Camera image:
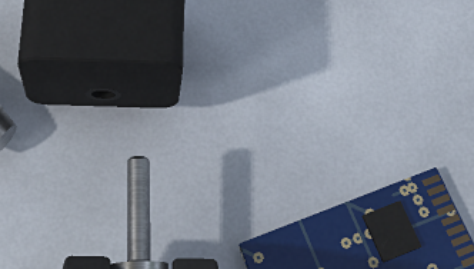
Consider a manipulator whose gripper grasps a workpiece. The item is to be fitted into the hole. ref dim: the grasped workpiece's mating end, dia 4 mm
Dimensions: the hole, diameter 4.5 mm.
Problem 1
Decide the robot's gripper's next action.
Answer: Tilt the workpiece's rear end 2.8 degrees left and 3.5 degrees closer to the camera, pivoting on its tip. Shift the workpiece 0.007 m left and 0.004 m farther from the camera. Then guide it straight in.
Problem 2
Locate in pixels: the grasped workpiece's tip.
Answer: [138, 157]
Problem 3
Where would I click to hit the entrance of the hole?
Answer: [103, 94]
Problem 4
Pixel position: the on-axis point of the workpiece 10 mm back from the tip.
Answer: [138, 215]
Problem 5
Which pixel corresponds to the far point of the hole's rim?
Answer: [103, 98]
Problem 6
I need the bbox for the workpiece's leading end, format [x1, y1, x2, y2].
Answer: [130, 155, 146, 159]
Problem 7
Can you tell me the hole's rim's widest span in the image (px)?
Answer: 24
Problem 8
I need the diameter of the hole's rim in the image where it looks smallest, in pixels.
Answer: 8
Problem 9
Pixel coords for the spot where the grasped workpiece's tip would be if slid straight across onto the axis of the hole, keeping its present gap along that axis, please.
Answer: [99, 162]
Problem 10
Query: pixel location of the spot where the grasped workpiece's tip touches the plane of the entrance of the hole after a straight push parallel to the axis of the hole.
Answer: [141, 88]
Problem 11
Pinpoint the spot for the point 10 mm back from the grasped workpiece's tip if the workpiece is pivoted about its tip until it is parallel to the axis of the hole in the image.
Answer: [135, 215]
